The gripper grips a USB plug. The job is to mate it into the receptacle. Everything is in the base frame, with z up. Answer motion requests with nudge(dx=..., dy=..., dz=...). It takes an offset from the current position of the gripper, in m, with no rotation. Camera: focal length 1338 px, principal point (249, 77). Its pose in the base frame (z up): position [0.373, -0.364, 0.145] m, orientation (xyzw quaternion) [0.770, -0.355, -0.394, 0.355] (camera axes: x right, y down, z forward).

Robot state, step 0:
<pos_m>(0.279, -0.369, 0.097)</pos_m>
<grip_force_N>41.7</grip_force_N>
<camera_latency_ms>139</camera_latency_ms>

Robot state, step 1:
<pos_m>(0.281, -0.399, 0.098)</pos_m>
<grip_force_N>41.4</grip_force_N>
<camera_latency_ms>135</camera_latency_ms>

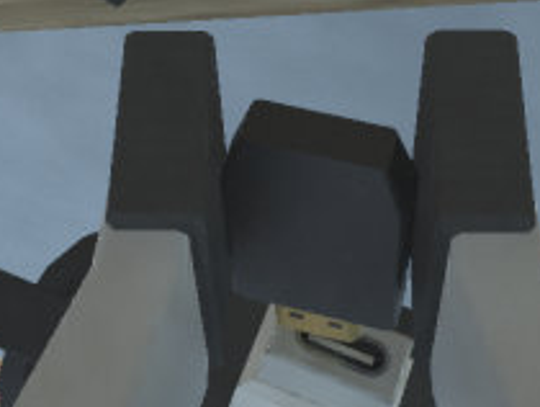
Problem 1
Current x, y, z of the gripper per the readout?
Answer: (0.281, -0.399, 0.098)
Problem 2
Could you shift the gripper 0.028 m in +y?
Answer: nudge(dx=0.000, dy=0.028, dz=0.000)
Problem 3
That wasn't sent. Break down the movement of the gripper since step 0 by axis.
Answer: (0.002, -0.030, 0.001)
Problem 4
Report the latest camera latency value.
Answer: 135 ms
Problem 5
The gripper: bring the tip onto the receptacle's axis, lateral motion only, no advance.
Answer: nudge(dx=0.001, dy=-0.003, dz=0.000)
